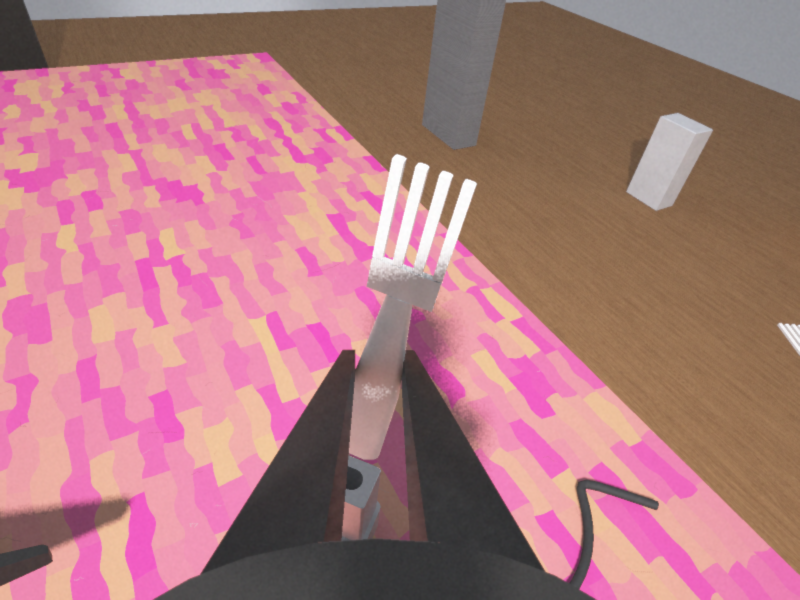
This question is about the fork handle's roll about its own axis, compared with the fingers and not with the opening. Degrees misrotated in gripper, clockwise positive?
+20°
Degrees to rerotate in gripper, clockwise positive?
-20°
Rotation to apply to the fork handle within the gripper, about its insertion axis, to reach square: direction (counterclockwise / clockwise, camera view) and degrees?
counterclockwise, 20°
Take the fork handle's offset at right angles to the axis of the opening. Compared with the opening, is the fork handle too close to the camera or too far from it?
Too close
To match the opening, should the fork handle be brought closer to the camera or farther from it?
Farther
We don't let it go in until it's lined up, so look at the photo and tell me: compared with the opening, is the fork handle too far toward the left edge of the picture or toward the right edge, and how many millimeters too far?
Toward the right edge, 6 mm
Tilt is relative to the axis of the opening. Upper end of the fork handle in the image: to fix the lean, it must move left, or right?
left
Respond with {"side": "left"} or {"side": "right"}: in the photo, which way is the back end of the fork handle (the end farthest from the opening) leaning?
{"side": "right"}
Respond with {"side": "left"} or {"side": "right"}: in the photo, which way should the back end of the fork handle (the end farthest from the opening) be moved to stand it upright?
{"side": "left"}
